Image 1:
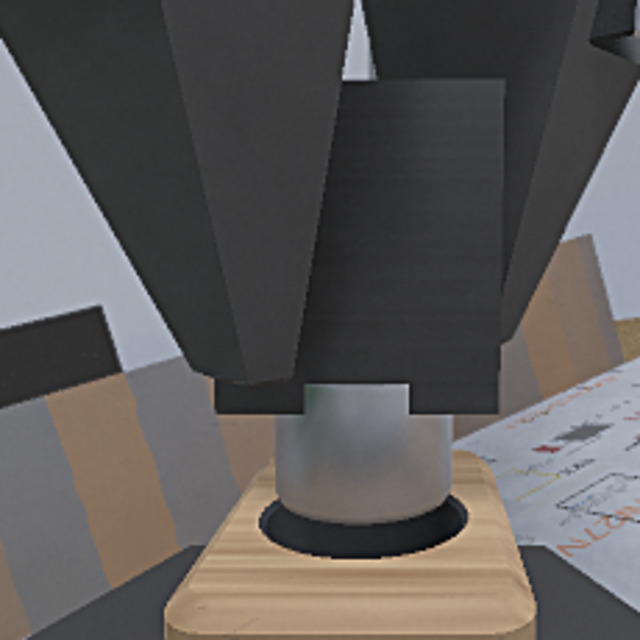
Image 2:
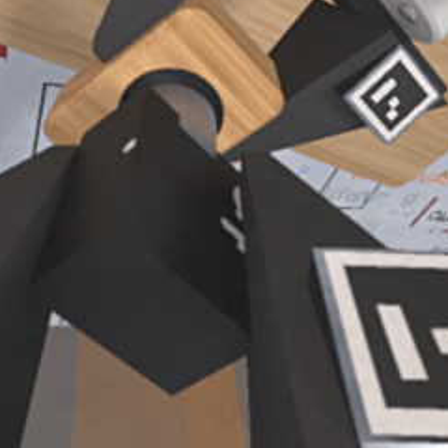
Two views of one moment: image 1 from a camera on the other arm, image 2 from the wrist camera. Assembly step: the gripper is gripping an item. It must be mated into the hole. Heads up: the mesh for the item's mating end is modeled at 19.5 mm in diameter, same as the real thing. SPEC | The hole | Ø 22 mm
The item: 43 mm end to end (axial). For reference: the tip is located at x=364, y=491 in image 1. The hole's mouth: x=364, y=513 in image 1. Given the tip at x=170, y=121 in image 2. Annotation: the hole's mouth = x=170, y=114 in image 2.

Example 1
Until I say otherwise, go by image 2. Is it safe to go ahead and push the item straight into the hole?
Yes. It's lined up and straight, so guide it straight in.
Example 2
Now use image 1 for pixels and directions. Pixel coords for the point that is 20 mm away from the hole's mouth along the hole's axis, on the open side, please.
x=363, y=336
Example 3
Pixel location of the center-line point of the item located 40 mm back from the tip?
x=360, y=122
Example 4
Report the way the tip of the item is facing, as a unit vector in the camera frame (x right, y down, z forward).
[0.00, 0.99, 0.13]
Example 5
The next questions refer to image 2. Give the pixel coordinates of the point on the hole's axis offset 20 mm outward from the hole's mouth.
x=163, y=180
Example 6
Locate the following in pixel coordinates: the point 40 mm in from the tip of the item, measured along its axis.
x=148, y=300
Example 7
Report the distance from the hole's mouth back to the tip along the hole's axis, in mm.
2.6 mm
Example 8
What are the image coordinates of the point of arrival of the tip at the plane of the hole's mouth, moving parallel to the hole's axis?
x=170, y=114
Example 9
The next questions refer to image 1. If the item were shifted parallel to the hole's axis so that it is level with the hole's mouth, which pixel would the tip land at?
x=364, y=513
